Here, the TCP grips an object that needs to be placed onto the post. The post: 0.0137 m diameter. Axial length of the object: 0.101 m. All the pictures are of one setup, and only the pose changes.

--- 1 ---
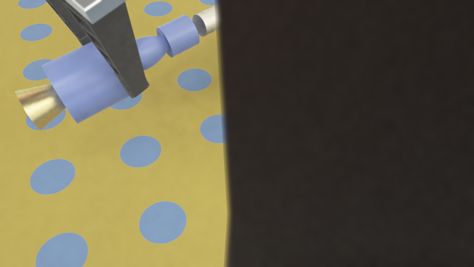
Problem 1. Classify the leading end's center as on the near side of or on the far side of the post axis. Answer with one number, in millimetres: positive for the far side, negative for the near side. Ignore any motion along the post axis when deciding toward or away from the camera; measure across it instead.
+2.0

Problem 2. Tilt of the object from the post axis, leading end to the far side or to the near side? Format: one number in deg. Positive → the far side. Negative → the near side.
-11

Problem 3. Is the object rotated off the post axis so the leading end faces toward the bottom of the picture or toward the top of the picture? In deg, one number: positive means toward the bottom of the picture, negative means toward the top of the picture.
-1
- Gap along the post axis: 4.8 mm

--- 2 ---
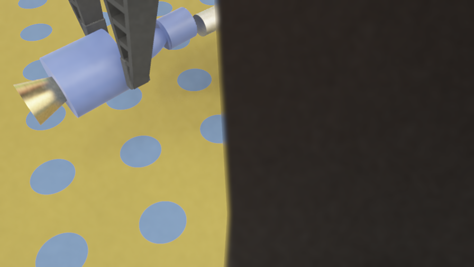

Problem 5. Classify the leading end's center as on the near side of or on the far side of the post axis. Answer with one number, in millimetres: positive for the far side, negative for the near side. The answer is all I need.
+4.6

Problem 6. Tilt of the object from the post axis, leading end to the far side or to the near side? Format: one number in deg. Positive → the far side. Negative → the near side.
-5

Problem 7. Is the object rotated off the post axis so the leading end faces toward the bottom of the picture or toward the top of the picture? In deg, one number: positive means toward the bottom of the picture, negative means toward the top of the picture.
-2
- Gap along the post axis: 3.3 mm

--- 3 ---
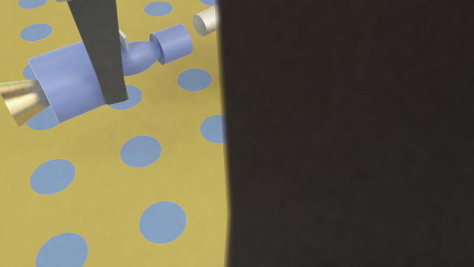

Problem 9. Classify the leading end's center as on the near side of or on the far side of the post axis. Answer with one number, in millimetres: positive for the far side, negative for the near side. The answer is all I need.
+3.0

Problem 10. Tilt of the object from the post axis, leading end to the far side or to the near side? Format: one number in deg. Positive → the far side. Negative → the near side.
-6

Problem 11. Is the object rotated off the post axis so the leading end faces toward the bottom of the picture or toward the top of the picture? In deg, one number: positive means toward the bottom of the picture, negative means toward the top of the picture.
+4
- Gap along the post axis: 11.0 mm

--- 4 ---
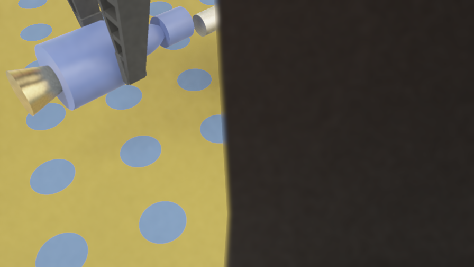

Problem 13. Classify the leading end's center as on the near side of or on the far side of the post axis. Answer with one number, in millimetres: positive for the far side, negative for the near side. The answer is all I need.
+7.1

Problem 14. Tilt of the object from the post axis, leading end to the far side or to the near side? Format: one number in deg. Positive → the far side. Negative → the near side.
+4

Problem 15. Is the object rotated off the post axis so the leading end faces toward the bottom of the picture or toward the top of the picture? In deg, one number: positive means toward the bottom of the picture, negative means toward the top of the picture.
+1
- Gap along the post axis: 4.1 mm

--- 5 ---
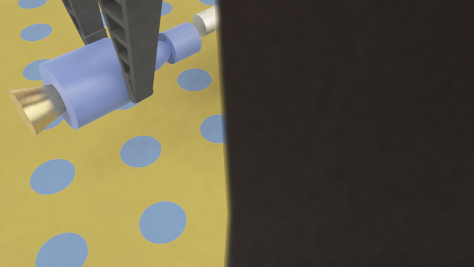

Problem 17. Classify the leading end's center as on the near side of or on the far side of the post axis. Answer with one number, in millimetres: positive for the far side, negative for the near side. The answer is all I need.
+0.3

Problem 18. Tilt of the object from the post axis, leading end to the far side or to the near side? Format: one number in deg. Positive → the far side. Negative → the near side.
+3

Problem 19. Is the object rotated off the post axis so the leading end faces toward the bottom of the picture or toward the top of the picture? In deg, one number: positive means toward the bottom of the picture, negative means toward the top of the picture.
+1
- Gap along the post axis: 7.9 mm

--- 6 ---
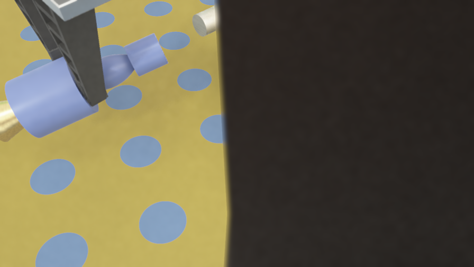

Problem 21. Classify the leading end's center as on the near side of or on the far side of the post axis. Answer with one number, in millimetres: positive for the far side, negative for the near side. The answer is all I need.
+3.9

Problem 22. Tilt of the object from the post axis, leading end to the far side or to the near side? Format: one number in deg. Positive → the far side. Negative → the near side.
-24
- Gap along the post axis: 27.0 mm

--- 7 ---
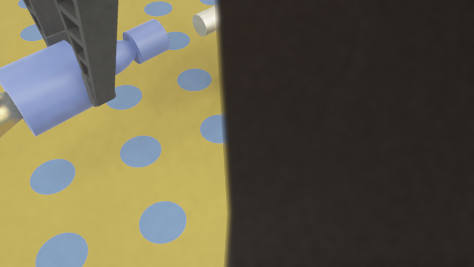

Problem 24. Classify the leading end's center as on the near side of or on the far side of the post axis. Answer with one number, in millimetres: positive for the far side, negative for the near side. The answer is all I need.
+0.3

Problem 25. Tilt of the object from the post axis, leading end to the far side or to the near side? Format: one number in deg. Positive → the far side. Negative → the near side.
-2

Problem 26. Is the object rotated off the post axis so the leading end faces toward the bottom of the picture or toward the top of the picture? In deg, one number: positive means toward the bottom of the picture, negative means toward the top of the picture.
-1
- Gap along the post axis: 25.6 mm

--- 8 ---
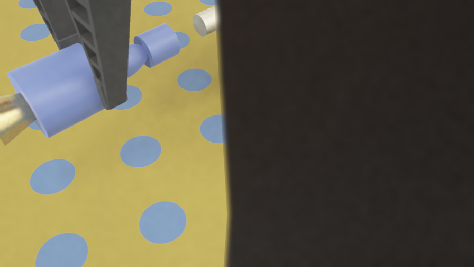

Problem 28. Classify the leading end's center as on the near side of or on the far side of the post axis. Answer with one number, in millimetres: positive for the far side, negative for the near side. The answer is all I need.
0.0

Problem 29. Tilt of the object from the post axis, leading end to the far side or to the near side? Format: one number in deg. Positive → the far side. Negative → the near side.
0

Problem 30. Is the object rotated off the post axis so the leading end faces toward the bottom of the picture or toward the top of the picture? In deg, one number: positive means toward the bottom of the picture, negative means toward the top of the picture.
0
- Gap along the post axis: 21.1 mm
